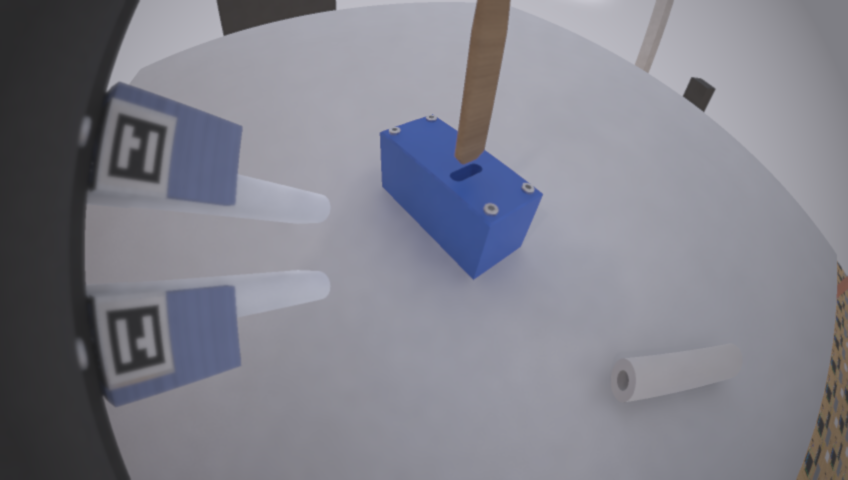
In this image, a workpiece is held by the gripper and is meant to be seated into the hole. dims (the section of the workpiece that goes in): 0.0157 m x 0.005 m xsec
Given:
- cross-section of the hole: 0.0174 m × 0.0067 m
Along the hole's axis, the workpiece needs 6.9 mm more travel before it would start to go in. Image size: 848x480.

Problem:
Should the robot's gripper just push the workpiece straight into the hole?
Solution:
Yes. It's lined up and straight, so push it straight in.
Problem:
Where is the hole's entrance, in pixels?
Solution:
(466, 172)
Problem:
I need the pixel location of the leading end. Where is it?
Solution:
(468, 159)
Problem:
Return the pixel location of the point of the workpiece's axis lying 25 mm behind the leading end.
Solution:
(477, 108)
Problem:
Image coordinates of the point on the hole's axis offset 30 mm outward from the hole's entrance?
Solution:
(476, 112)
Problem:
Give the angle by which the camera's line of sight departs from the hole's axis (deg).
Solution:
52°
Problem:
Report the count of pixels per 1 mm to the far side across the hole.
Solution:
1.4
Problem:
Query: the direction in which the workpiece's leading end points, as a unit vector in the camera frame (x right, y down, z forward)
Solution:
[-0.05, 0.62, 0.79]
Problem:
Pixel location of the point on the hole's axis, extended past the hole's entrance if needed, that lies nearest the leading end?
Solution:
(468, 159)
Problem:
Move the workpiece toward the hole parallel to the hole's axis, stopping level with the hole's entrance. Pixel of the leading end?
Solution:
(466, 172)
